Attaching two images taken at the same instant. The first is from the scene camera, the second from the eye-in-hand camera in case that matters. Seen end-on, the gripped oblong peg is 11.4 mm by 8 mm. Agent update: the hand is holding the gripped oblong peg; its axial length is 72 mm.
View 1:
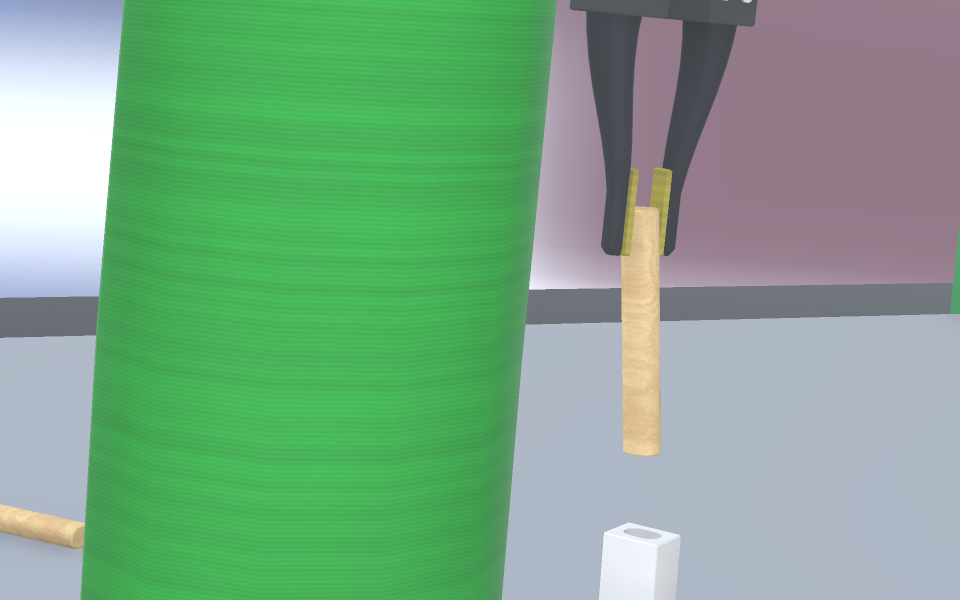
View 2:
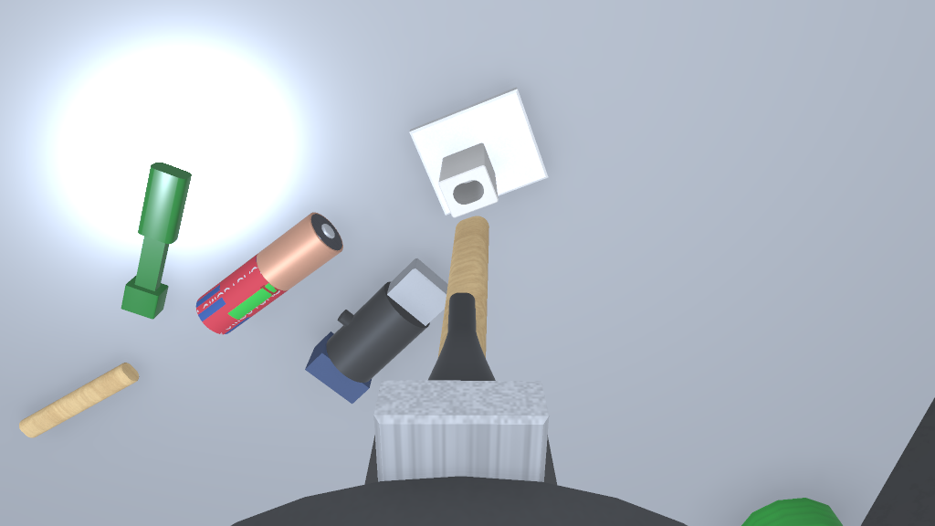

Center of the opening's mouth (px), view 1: (642, 533)
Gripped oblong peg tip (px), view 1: (641, 452)
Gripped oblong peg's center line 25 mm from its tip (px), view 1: (641, 368)
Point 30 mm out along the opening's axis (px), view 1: (650, 435)
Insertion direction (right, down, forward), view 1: [-0.06, 0.98, 0.17]
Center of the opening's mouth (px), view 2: (468, 192)
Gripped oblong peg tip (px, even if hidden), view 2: (472, 227)
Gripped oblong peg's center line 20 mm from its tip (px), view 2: (469, 256)
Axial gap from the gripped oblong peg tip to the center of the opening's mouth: 25.4 mm
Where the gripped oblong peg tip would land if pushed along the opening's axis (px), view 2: (472, 202)
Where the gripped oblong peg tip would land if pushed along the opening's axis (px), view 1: (635, 536)

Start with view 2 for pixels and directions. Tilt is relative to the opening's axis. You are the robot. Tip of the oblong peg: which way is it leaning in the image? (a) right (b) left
a

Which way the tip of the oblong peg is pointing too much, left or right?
It points too much to the right.

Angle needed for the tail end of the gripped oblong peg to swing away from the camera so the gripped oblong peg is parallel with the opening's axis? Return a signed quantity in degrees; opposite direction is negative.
-5

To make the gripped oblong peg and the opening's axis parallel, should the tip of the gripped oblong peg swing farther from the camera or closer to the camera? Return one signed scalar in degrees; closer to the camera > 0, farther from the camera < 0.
-5

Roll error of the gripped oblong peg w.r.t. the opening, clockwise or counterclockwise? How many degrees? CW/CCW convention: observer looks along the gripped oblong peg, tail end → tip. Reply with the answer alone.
0 deg

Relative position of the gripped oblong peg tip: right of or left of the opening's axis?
Right

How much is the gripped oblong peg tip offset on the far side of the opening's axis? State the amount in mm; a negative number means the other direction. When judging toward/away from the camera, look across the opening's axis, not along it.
3.9

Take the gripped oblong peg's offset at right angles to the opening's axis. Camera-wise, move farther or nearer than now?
Nearer

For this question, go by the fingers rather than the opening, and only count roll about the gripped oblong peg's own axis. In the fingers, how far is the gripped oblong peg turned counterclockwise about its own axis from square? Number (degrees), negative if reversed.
22

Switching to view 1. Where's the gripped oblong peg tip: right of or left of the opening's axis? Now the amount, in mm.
2.1 mm left

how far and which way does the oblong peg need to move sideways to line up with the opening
2.1 mm right
